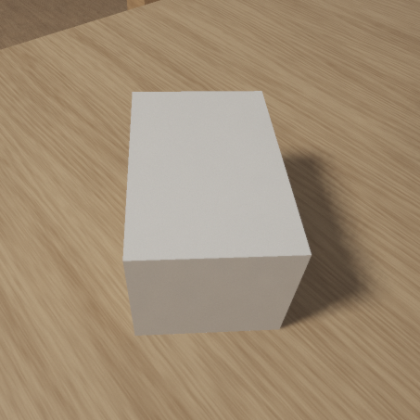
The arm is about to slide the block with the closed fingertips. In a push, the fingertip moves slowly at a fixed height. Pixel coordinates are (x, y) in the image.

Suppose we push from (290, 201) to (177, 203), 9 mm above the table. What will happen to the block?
It slides, and turns counterclockwise by about 20° (seen from above).
